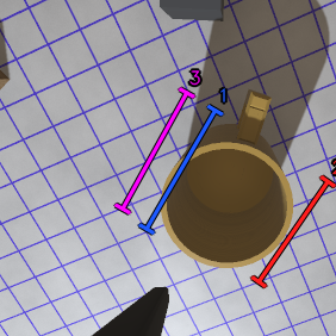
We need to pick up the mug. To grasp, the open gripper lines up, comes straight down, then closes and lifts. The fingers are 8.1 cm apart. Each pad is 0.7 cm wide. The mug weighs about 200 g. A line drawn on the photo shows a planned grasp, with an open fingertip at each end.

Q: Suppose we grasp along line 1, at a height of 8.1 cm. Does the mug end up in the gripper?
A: No.
